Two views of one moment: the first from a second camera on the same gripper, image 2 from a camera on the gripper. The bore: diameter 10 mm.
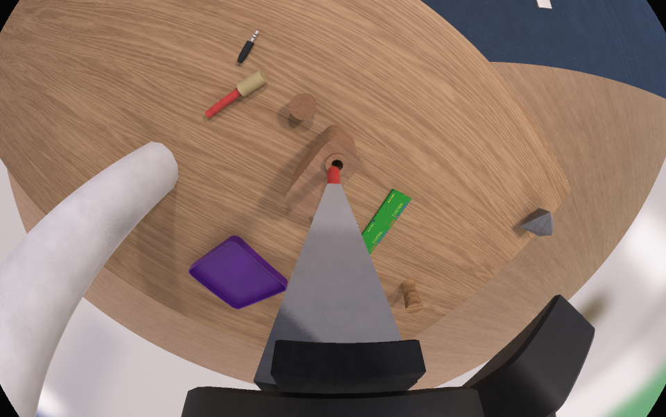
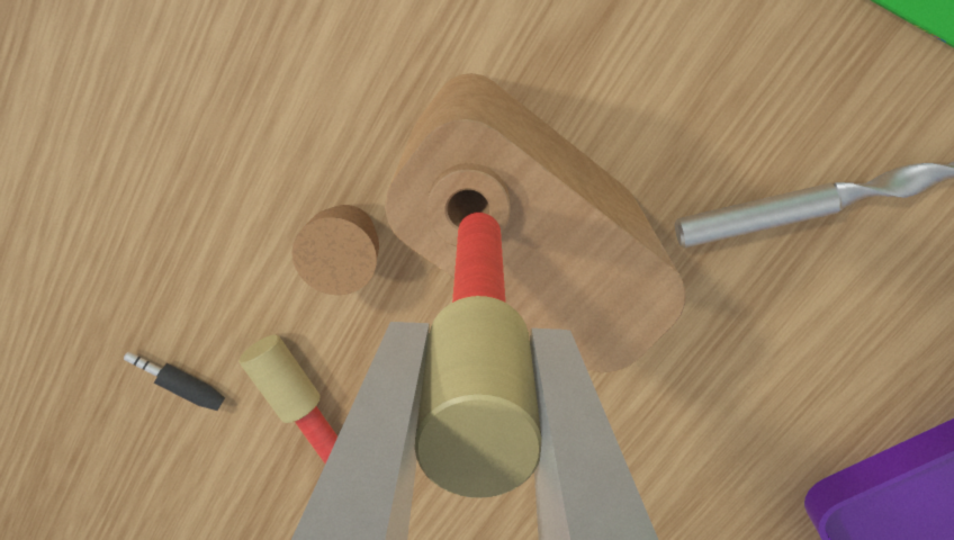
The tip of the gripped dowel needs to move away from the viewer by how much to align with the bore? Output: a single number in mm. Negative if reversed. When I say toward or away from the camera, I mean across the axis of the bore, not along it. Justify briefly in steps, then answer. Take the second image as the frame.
The second image: leading end at [479, 231], bore at [468, 210]
The first image: leading end at [333, 171], bore at [336, 165]
Let g be the gap along the axis, d the offset away from the second image's camera, and s the offset to the right in the second image
s ≈ 2.8 mm
In the second image it looks 4.6 mm out along the axis: 0.33 g + 0.94 d - 0.02 s = 4.6
In the first image it looks 4.6 mm out along the axis: 0.37 g - 0.09 d + 0.93 s = 4.6
Solving: g = 6.1 mm, d = 2.8 mm
Answer: -2.8

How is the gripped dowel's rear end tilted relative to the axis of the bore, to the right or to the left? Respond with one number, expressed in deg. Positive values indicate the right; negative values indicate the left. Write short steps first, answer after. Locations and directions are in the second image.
Leading end at [479, 231]
50 mm back along its center line: [478, 339]
If it were straight, that would be at [476, 339]
The difference has a component of 2.7 px to the right
At about 6.0 px/mm, that's 2.7 / 6.0 = 0.4 mm
Its rear end leans asin(0.4 / 50) = 0° that way
Answer: 0
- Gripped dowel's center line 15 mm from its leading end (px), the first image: [333, 179]
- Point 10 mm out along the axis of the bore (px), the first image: [337, 170]
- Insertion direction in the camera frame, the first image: [0.00, -0.53, 0.85]
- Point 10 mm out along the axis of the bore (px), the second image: [467, 225]
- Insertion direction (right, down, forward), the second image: [0.02, -0.42, 0.91]
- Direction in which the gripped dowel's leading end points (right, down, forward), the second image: [0.01, -0.42, 0.91]
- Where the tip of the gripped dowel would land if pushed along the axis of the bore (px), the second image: [479, 222]
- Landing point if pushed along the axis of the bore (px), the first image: [333, 168]
